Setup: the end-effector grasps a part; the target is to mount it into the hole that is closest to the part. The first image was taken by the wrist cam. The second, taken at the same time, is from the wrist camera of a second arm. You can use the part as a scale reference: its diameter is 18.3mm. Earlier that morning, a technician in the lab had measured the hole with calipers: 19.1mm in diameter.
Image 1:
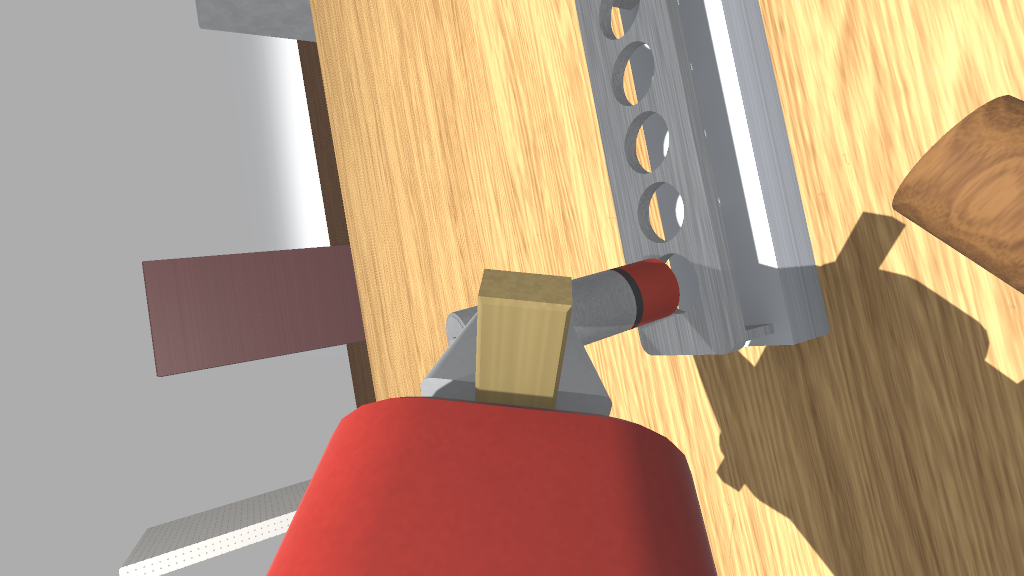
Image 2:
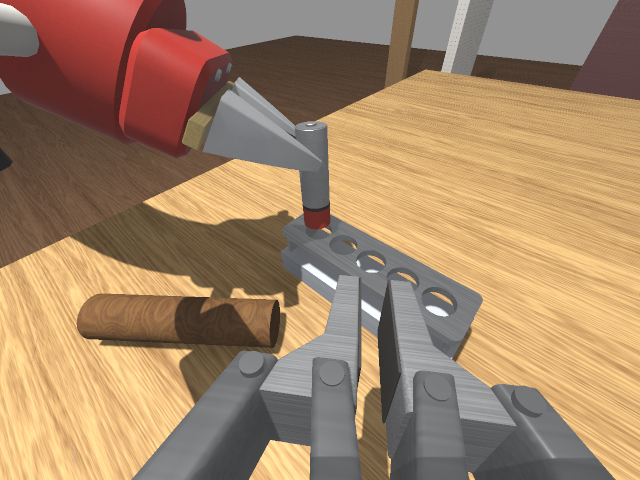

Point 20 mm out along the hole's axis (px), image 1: [625, 292]
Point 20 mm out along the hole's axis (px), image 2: [317, 208]
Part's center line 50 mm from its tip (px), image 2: [312, 151]
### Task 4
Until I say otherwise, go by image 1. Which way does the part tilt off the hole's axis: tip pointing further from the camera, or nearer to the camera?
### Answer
Nearer
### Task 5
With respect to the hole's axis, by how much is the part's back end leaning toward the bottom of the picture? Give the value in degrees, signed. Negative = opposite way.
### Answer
5.7
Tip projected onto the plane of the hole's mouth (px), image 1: [675, 284]
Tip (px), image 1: [657, 287]
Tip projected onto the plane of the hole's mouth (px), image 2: [317, 230]
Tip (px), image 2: [317, 222]
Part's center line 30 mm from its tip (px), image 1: [576, 312]
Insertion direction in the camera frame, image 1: [0.86, -0.13, 0.49]
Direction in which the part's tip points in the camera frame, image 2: [0.05, 0.80, 0.60]
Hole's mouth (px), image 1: [673, 283]
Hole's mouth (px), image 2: [318, 230]
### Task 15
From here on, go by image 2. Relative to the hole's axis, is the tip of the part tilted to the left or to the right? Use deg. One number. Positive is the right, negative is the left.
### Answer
1.1
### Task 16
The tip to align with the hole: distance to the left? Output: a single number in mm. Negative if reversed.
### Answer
-0.7
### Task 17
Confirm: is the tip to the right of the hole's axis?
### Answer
No
